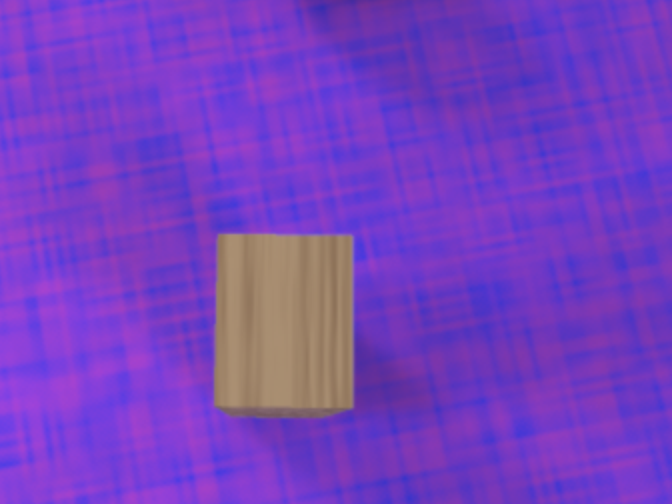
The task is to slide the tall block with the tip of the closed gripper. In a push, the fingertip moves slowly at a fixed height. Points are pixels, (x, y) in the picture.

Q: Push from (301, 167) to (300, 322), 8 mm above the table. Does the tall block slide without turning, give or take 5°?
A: No.
